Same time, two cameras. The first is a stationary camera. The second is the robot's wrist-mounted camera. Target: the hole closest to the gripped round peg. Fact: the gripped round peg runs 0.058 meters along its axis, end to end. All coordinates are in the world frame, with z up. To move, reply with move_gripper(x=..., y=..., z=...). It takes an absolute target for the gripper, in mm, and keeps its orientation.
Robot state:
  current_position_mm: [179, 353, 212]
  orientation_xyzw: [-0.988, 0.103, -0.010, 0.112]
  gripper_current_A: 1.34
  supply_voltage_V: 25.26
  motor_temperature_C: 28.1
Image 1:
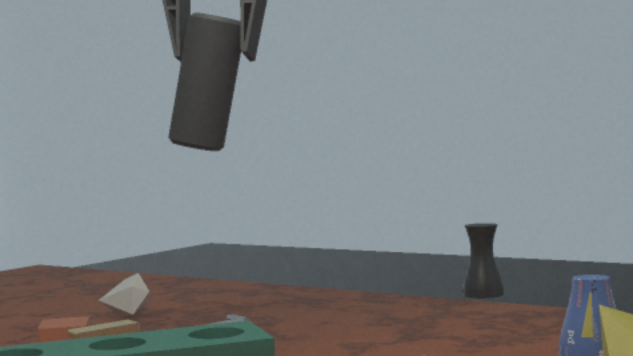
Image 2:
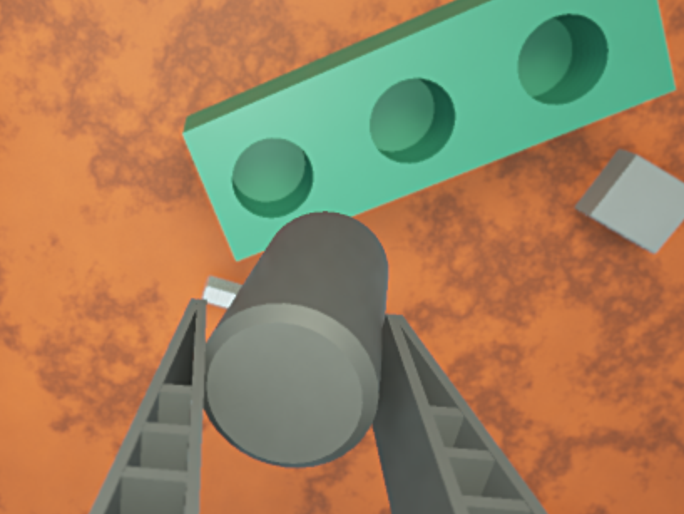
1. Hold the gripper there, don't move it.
move_gripper(x=179, y=353, z=212)
